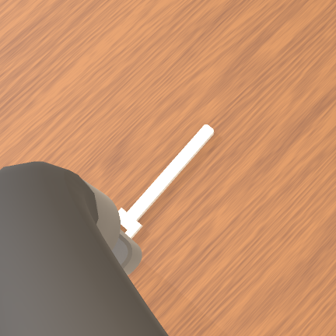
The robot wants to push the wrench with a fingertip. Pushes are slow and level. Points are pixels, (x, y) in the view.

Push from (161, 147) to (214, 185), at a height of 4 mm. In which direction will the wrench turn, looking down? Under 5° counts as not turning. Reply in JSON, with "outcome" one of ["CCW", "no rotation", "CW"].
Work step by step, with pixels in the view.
In the view, it goes mostly right.
The center of mass is at (158, 187).
The push's line passes above the center of mass.
Pushing right, above the center of mass, turns it clockwise.
Answer: {"outcome": "CW"}
